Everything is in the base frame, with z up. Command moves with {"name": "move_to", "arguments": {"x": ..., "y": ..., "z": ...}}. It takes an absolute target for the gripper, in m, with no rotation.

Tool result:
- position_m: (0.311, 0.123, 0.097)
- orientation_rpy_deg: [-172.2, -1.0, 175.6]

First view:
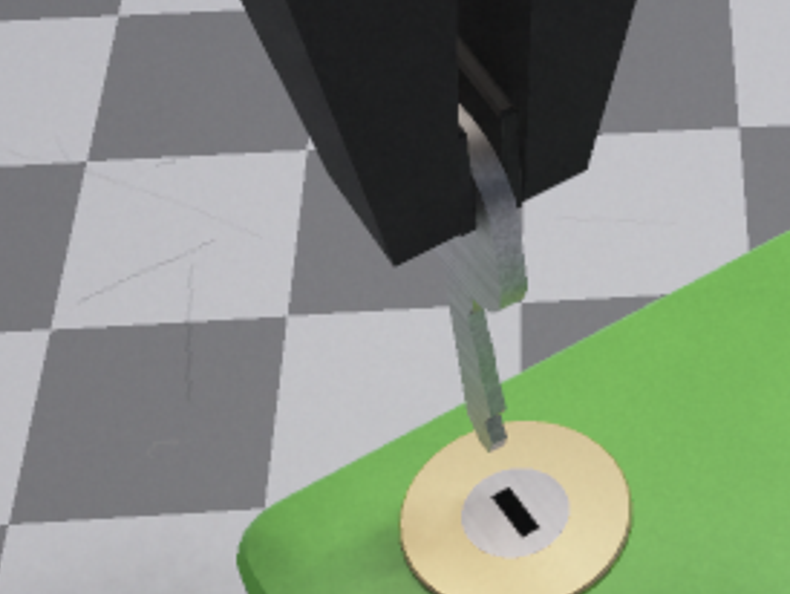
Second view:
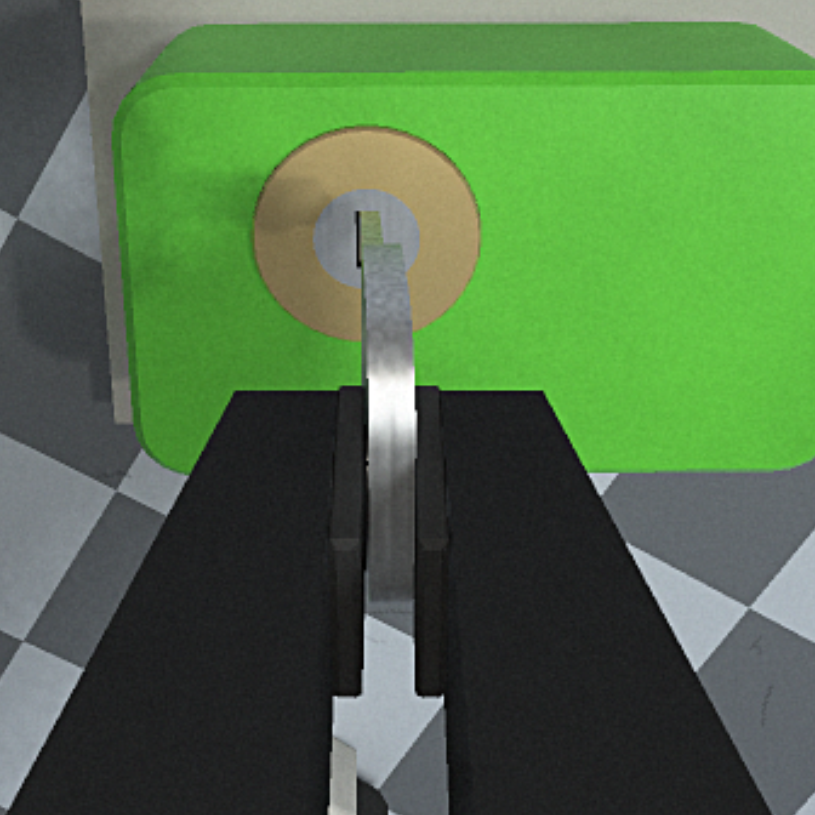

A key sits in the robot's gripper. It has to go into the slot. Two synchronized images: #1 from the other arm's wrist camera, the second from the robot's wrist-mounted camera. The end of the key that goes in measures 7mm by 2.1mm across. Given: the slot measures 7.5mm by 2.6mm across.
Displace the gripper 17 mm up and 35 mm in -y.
{"name": "move_to", "arguments": {"x": 0.311, "y": 0.088, "z": 0.114}}

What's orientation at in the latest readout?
[-172.2, -1.0, 175.6]
